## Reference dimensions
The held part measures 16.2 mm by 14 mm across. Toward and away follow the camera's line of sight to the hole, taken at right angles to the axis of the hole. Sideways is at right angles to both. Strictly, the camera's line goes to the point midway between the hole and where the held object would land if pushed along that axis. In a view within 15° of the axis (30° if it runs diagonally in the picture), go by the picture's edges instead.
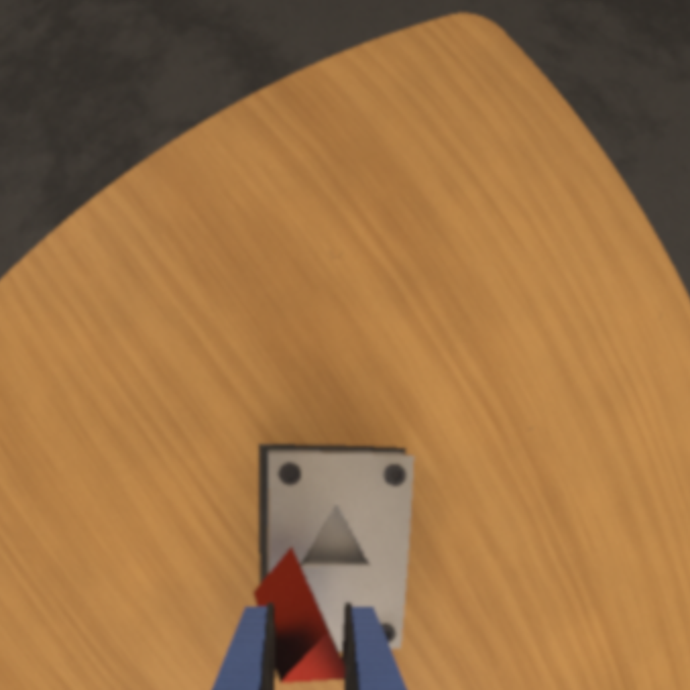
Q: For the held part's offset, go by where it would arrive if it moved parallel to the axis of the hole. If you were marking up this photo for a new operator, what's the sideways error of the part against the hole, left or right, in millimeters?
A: Left, 15.7 mm
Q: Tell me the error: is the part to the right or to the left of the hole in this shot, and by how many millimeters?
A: To the left, 15.7 millimeters
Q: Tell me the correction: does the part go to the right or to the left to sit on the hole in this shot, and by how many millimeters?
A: To the right, 15.7 millimeters
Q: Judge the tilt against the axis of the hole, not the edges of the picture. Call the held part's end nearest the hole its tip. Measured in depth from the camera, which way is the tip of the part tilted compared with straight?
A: Toward the camera
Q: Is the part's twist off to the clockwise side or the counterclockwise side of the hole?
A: clockwise
